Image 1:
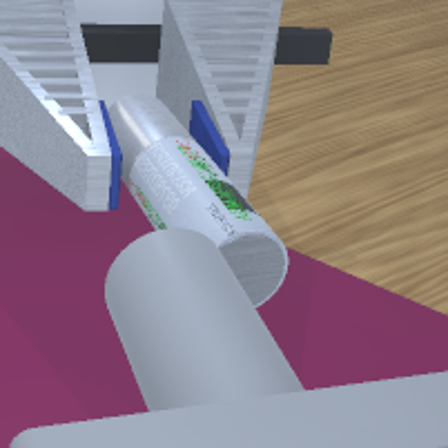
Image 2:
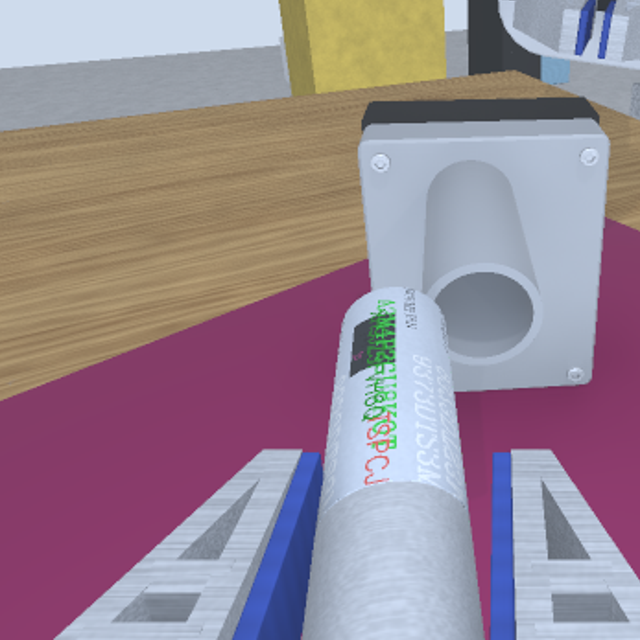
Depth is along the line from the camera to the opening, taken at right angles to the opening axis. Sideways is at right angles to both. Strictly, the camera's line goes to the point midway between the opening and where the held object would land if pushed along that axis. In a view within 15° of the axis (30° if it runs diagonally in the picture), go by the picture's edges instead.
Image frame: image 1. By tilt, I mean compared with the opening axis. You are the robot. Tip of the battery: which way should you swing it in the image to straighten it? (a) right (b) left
b
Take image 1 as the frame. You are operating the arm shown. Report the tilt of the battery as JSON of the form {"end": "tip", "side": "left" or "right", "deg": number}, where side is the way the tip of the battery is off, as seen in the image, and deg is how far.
{"end": "tip", "side": "right", "deg": 4}
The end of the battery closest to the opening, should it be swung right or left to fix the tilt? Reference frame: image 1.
It should be swung left.
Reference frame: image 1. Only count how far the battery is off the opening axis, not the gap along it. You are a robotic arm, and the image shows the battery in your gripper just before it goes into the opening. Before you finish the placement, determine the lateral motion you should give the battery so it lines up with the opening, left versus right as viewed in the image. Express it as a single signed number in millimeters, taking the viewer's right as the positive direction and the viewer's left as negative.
-13 mm
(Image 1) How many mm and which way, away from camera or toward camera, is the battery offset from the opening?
9 mm away from the camera.
